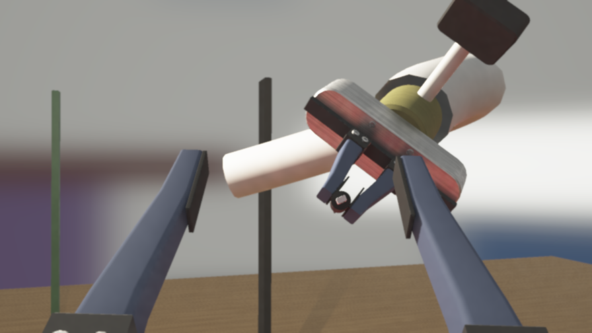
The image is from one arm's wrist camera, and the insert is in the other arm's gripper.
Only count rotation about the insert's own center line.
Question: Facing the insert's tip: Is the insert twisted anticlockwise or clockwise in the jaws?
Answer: Clockwise
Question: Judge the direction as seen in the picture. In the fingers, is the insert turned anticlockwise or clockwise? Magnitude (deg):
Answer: 29° clockwise
